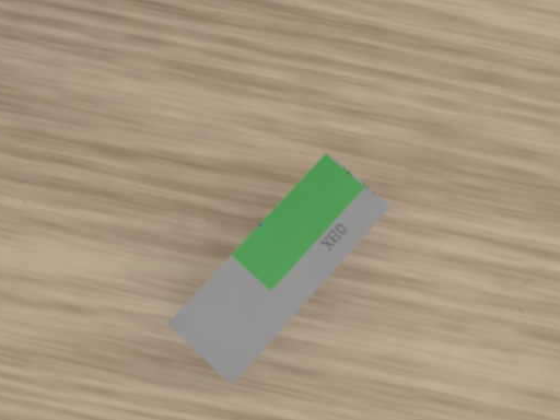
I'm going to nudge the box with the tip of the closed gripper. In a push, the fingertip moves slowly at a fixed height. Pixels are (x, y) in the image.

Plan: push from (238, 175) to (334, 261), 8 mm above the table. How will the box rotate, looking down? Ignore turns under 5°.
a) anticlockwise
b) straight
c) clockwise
c
